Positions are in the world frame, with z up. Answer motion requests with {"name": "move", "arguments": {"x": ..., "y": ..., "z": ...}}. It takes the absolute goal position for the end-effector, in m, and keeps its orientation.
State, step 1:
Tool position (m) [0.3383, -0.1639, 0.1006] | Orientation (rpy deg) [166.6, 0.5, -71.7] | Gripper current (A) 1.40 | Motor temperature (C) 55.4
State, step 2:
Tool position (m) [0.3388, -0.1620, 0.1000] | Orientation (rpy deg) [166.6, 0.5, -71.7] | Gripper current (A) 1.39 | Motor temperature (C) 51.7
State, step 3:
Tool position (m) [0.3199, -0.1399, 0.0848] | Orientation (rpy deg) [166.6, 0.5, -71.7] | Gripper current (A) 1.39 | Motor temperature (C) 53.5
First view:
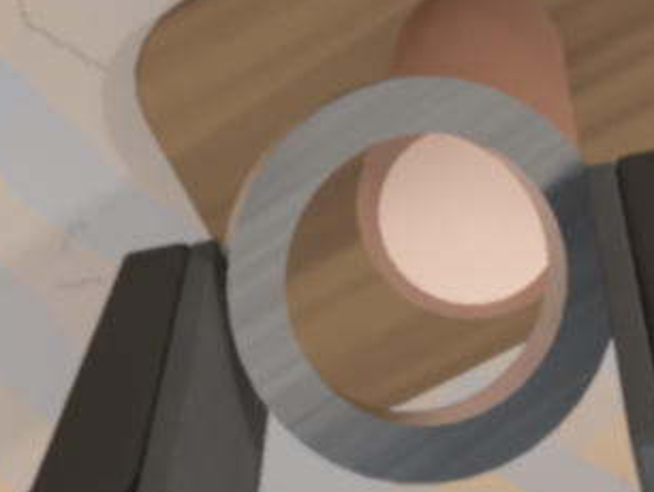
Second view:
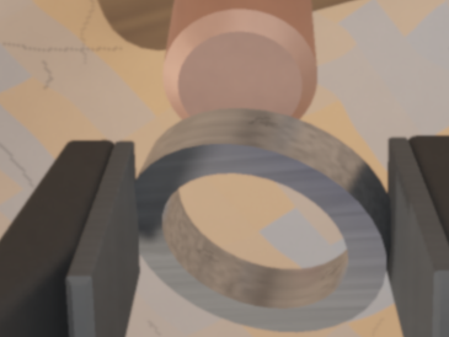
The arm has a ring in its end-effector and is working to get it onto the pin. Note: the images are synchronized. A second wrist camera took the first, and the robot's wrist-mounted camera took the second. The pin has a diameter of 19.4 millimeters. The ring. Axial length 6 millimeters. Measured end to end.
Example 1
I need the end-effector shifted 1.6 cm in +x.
{"name": "move", "arguments": {"x": 0.3359, "y": -0.1399, "z": 0.0848}}
